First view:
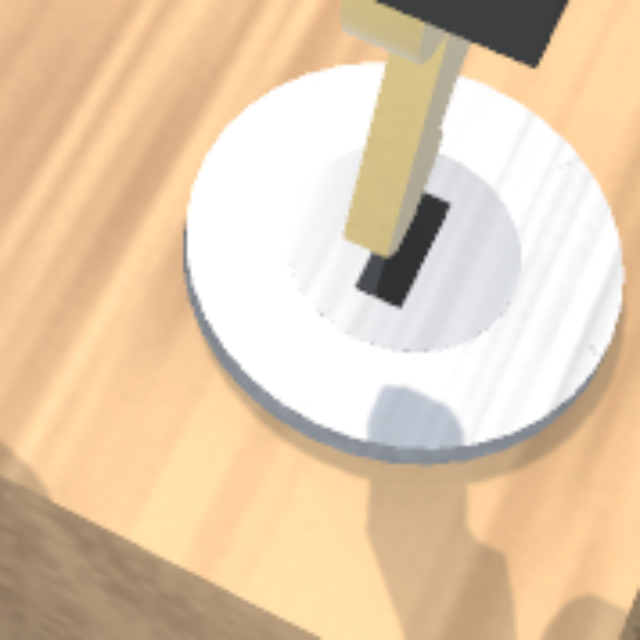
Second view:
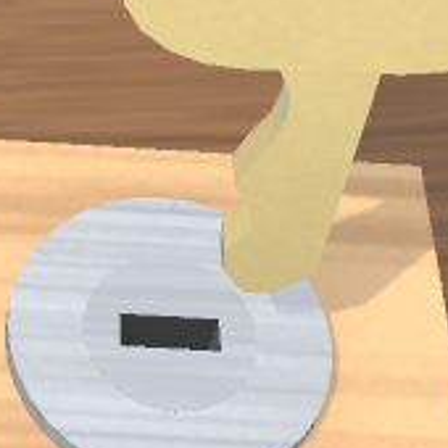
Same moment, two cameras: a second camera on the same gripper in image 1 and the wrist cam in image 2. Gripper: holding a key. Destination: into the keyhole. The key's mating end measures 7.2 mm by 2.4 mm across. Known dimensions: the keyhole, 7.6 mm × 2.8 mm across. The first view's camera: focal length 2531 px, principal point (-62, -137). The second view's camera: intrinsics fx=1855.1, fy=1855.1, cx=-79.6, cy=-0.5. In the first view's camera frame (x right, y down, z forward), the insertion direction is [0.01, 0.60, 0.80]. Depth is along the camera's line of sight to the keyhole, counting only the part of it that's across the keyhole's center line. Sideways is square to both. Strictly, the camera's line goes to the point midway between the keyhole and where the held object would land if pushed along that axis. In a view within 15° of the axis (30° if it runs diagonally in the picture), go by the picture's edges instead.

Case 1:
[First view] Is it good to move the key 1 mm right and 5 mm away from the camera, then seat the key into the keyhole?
No. Tilt the key's rear end 3 degrees toward the camera, pivoting on its tip. Then make that move, and guide it straight in.
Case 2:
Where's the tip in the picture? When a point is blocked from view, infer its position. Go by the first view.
(382, 226)
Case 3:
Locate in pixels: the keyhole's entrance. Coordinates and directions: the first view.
(403, 245)
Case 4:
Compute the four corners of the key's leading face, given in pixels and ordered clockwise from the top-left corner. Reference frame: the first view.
(369, 201), (412, 220), (396, 251), (353, 231)
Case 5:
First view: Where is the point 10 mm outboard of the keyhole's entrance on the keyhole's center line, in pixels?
(429, 154)
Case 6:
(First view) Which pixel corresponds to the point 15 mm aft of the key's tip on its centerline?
(428, 60)
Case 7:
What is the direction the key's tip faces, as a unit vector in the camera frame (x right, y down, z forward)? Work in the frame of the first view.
[-0.01, 0.64, 0.77]
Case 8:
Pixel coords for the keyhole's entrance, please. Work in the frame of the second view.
(169, 332)
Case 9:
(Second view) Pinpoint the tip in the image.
(256, 278)
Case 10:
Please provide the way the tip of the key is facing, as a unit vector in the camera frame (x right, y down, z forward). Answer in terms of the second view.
[-0.01, 0.64, 0.77]
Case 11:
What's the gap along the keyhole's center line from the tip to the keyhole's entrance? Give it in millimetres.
9 mm
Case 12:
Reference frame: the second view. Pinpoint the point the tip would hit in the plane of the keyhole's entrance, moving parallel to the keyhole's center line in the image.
(232, 343)
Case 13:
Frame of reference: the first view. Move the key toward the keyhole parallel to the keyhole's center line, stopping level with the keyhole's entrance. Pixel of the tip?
(360, 306)
